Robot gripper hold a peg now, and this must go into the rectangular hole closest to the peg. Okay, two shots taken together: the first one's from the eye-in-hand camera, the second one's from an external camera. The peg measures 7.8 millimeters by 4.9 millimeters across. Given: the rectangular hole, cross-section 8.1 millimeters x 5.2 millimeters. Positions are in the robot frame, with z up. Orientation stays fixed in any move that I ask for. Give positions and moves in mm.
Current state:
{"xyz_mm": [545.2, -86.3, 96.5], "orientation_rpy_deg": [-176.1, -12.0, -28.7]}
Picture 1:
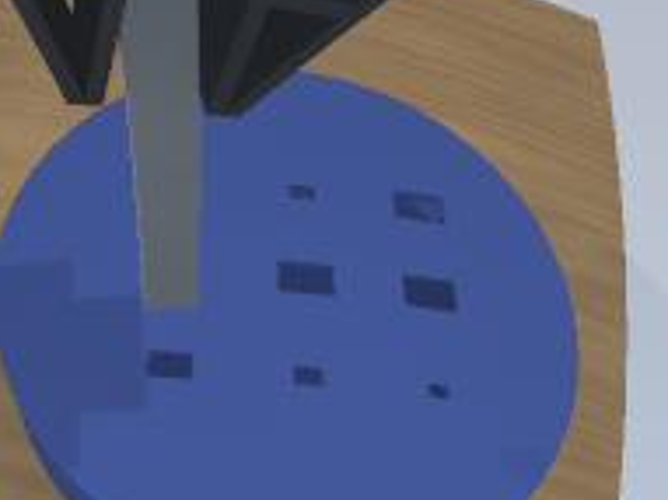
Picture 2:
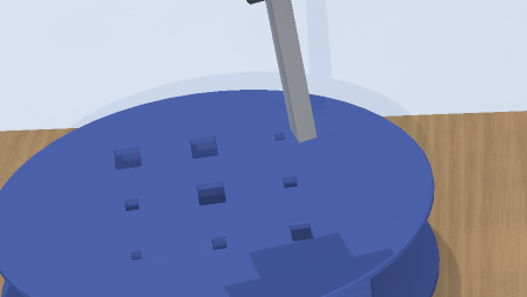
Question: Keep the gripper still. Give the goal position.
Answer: [545.2, -86.3, 96.5]

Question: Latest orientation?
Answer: [-176.1, -12.0, -28.7]
